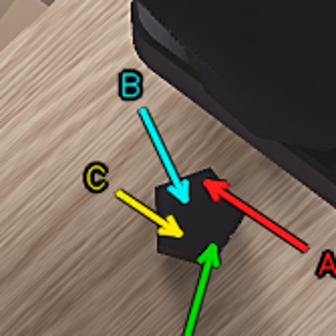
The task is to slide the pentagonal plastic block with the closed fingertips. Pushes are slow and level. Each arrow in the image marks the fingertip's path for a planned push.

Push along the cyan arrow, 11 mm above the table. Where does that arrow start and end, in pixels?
From (142, 110) to (184, 199)

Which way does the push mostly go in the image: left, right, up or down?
down

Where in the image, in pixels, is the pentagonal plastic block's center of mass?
(195, 219)

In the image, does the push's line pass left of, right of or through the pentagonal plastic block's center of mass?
Through it

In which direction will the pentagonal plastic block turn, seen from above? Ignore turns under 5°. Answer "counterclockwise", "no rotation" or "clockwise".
no rotation
